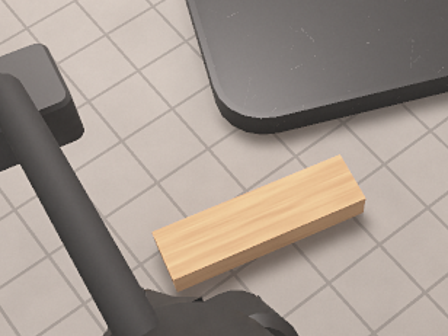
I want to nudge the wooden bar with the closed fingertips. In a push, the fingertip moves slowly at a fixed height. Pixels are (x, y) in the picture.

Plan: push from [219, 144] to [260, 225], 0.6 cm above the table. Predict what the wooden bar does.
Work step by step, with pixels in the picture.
In the picture, it goes mostly down.
The center of mass is at [260, 222].
The push's line passes through the center of mass.
Pushing down, through the center of mass, slides it with almost no turn.
Answer: It slides along with almost no turn.
